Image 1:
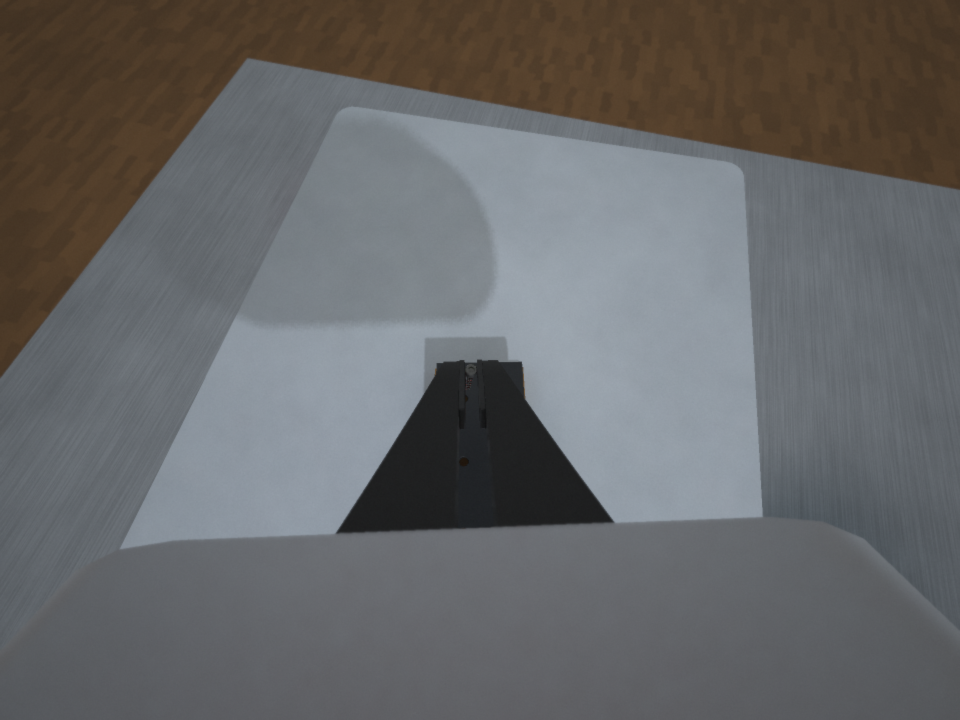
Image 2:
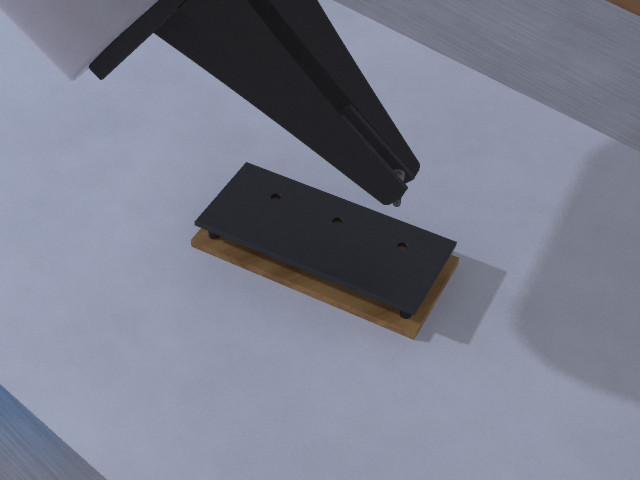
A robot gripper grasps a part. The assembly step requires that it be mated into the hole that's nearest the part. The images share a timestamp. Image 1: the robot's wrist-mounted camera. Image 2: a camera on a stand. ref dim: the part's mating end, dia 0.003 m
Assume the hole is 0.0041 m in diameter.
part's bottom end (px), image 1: [466, 386]
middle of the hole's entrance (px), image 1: [463, 398]
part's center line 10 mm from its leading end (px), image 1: [469, 377]
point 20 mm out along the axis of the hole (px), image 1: [462, 382]
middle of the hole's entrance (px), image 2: [402, 245]
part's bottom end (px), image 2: [396, 204]
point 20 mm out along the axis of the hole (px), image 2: [406, 210]
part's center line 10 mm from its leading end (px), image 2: [397, 187]
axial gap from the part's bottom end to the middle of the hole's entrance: 24 mm
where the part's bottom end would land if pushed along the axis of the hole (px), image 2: [392, 246]
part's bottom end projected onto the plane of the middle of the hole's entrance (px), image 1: [467, 405]
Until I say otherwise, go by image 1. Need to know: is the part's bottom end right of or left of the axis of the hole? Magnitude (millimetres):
right, 2 mm
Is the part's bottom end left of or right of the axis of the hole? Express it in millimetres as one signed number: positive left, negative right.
-2
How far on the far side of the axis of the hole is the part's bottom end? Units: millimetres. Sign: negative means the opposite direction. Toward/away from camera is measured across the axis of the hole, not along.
-4
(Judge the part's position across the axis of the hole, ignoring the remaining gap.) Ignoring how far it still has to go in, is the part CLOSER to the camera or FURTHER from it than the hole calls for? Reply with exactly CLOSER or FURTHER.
CLOSER
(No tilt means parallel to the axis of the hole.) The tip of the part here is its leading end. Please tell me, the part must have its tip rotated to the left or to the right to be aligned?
To the right.
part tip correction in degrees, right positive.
7
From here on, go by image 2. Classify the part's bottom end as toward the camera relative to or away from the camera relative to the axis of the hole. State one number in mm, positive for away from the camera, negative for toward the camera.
-1
